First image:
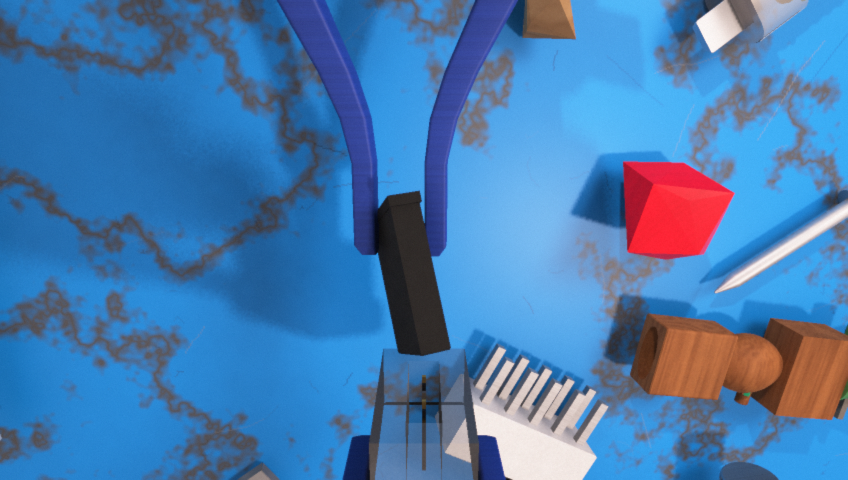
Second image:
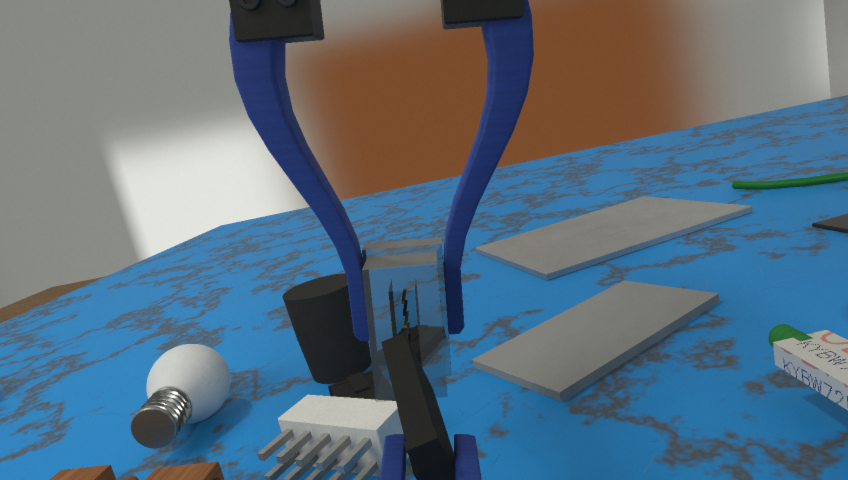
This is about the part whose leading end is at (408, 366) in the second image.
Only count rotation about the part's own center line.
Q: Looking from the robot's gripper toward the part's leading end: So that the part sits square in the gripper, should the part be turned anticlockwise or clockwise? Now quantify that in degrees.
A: Clockwise, 18°
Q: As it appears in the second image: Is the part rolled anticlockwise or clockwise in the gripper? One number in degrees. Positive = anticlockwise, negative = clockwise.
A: +18
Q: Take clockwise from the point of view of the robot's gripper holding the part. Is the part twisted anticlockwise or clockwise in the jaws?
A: Anticlockwise
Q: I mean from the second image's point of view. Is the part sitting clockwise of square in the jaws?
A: No
